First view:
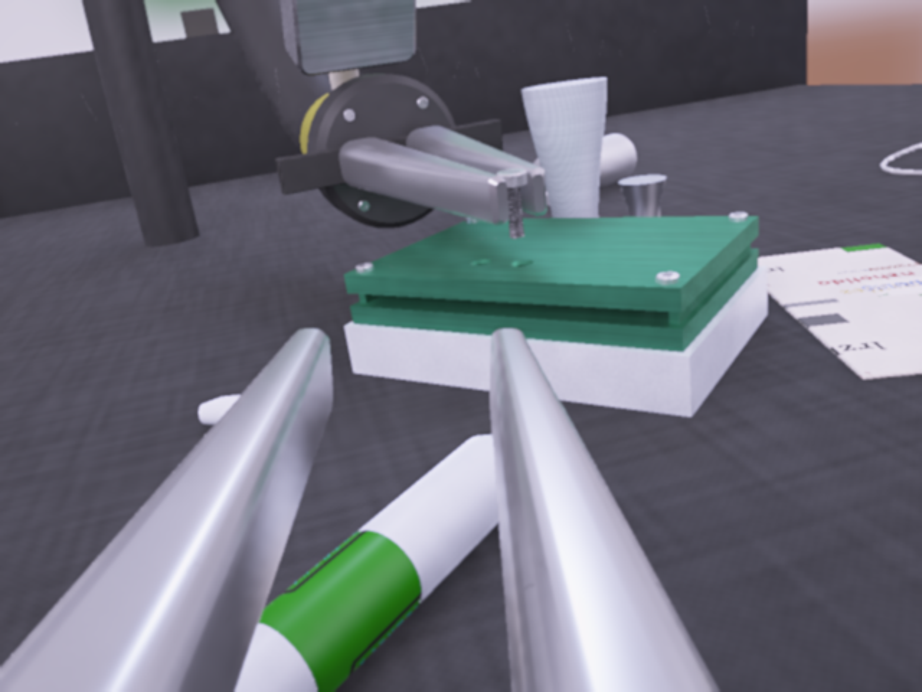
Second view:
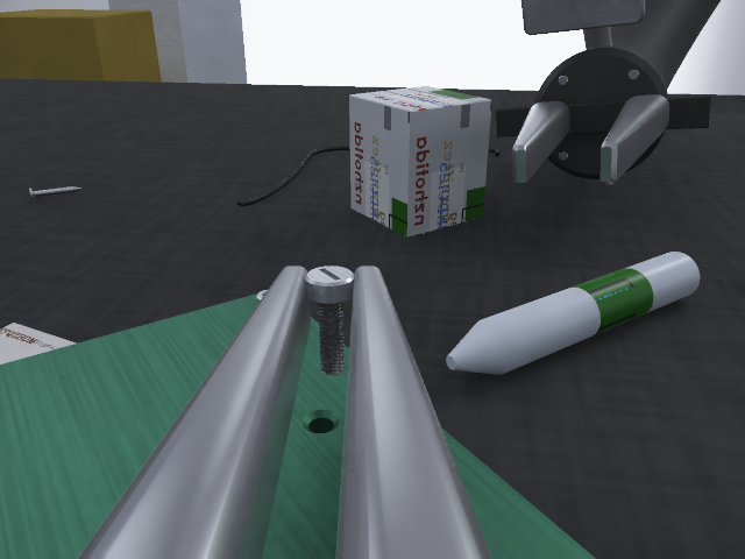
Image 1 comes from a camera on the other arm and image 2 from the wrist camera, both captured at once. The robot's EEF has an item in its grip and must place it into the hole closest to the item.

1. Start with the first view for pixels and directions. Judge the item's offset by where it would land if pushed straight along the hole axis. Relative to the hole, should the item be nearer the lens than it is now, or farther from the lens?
Farther
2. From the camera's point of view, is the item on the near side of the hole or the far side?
The near side.
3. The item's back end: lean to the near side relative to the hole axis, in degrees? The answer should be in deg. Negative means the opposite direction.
+2.9
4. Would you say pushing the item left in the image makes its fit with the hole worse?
Yes
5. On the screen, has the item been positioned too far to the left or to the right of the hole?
It has been positioned too far to the left.
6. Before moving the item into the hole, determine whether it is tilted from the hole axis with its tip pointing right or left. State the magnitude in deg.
Left, 1.3°
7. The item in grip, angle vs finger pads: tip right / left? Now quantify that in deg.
0.0°
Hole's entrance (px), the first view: (522, 263)
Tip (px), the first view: (517, 236)
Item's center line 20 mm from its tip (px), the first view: (511, 175)
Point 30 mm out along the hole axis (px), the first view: (511, 172)
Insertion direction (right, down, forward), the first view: [0.14, 0.93, 0.34]
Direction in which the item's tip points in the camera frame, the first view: [0.11, 0.91, 0.39]
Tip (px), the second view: (332, 369)
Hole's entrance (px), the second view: (321, 421)
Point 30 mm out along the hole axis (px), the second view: (314, 291)
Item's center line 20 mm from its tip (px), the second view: (329, 279)
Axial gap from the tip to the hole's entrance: 10.1 mm
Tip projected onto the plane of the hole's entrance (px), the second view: (333, 410)
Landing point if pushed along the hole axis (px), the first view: (520, 266)
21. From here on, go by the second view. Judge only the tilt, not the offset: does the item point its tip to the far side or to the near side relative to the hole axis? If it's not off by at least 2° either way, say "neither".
Near side
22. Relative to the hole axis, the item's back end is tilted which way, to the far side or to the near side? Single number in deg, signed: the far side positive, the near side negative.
+3.2
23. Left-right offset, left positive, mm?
-2.8 mm
